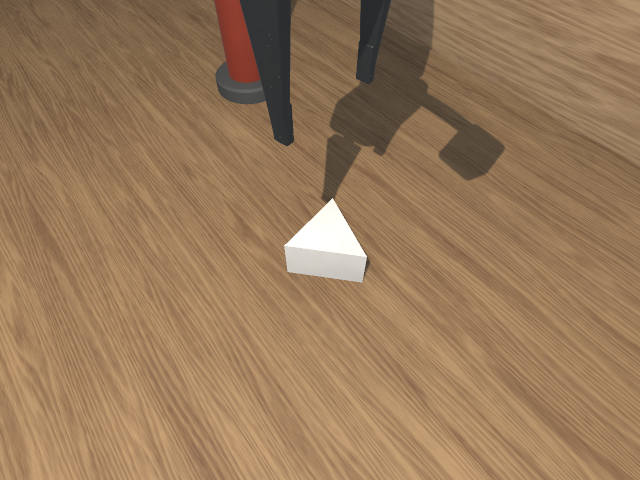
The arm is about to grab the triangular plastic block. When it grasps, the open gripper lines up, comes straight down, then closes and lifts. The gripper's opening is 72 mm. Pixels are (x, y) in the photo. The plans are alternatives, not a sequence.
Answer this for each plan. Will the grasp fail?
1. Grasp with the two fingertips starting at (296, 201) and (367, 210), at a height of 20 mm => Yes.
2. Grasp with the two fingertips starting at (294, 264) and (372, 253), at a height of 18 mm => Yes.
